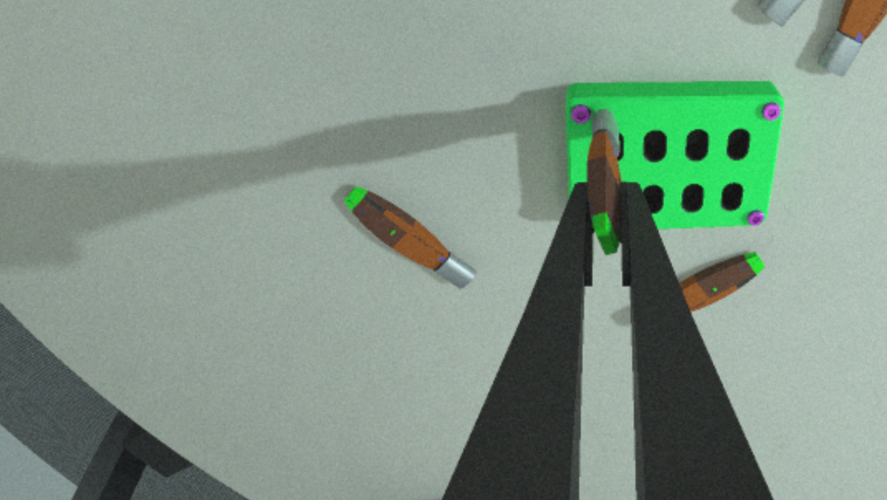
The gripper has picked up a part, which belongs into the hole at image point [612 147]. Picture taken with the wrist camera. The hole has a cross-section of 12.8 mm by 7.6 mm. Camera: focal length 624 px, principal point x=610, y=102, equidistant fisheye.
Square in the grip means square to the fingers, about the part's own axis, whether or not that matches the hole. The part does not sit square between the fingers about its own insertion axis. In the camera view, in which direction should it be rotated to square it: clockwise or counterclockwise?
Clockwise

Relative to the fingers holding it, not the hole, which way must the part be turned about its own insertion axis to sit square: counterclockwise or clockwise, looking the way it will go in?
Clockwise

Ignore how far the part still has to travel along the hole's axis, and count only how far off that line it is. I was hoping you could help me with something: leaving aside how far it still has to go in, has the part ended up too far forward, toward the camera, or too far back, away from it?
forward

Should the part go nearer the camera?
No

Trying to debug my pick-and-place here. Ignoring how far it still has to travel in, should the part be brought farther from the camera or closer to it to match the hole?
Farther

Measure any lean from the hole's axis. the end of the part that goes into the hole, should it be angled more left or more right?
left

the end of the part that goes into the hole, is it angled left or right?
right

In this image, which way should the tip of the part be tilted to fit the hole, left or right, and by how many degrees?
Left, 2 degrees

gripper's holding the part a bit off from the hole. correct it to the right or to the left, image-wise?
to the right

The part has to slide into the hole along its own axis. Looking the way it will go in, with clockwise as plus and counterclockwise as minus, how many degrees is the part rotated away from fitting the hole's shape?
-19°

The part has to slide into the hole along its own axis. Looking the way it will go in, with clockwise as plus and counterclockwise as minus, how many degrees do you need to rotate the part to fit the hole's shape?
+19°

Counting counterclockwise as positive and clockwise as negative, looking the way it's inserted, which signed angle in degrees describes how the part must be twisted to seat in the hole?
-19°
